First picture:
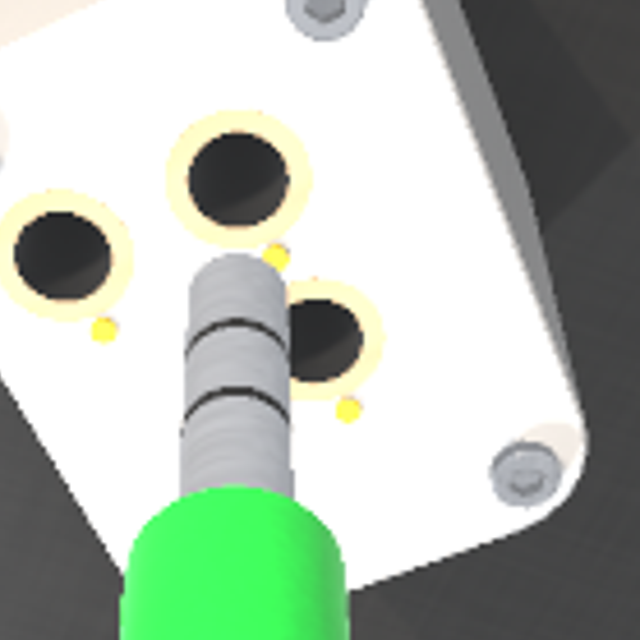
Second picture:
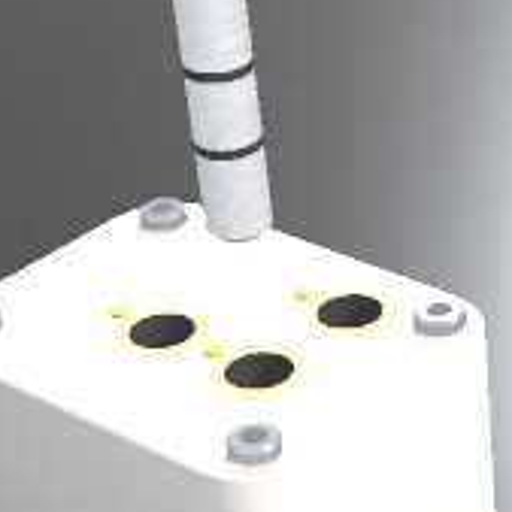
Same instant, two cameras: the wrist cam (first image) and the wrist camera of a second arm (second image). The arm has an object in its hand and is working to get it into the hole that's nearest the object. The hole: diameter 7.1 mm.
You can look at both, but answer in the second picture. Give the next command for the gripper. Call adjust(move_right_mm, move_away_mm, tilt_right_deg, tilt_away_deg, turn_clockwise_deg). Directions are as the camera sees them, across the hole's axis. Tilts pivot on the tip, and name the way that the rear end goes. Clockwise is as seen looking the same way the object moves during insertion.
adjust(0.0, 0.0, 0, 0, 0)
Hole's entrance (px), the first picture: (238, 180)
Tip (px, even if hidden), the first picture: (237, 291)
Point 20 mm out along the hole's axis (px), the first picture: (237, 327)
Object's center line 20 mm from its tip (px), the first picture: (236, 469)
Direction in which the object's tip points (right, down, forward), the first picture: [0.02, -0.68, 0.73]
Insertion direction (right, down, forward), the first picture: [0.02, -0.68, 0.73]
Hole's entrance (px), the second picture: (259, 371)
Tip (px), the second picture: (240, 231)
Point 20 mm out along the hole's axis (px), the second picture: (234, 189)
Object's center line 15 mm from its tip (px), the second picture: (220, 84)
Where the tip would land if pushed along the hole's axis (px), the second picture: (259, 371)
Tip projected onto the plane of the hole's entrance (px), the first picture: (238, 180)
